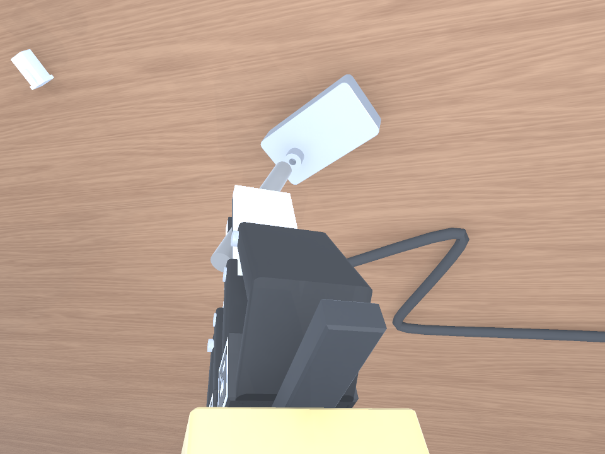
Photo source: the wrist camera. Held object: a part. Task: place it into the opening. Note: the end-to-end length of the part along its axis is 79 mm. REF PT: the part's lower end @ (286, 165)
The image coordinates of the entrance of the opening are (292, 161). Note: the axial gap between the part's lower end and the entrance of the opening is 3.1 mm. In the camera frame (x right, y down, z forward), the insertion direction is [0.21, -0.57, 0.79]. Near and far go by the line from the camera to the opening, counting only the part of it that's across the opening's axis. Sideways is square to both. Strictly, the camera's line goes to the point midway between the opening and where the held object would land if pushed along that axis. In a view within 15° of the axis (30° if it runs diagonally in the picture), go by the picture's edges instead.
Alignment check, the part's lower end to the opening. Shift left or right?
right
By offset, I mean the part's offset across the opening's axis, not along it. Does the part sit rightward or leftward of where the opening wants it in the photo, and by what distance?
Leftward, 2.0 mm
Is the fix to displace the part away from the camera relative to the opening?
No
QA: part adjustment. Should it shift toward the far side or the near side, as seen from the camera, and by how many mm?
Near side, 1.7 mm
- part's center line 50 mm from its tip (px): (251, 218)
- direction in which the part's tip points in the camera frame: [0.25, -0.56, 0.79]
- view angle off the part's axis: 30.9 degrees
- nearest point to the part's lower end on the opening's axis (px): (291, 164)
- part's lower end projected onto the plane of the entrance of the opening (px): (287, 162)
